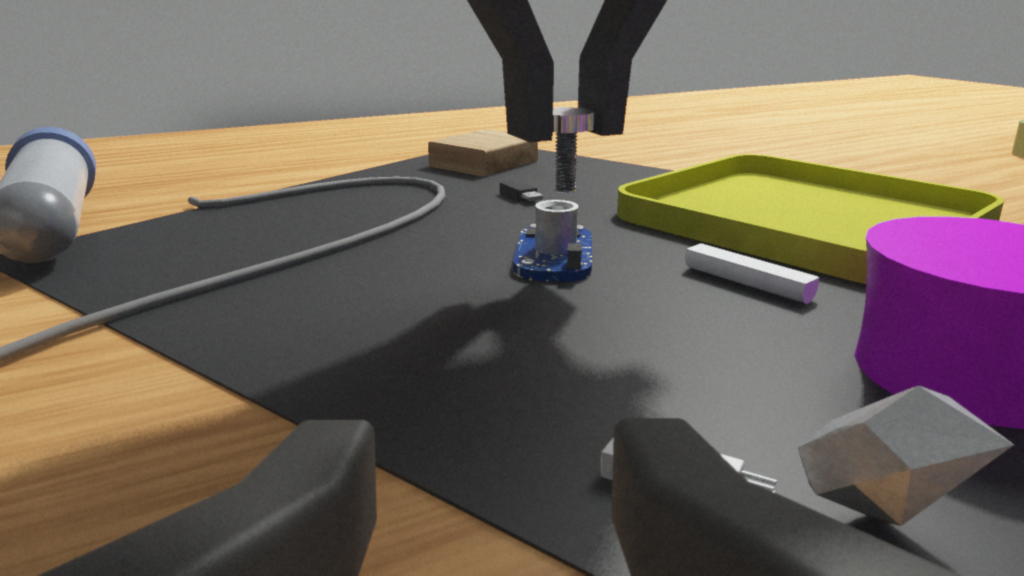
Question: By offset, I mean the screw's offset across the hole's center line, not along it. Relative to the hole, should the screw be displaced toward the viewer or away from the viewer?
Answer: Away from the viewer
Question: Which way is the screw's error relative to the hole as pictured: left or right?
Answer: Right
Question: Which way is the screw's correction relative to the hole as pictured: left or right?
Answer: Left
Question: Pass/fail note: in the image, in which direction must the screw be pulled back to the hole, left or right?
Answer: Left
